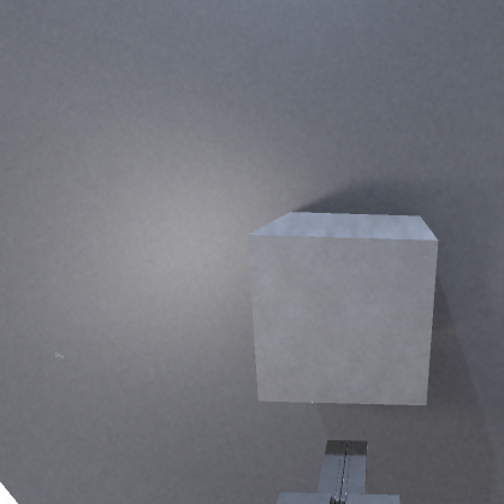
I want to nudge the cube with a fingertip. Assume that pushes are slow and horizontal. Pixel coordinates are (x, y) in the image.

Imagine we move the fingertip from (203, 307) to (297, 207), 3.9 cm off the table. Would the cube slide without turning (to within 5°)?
No.
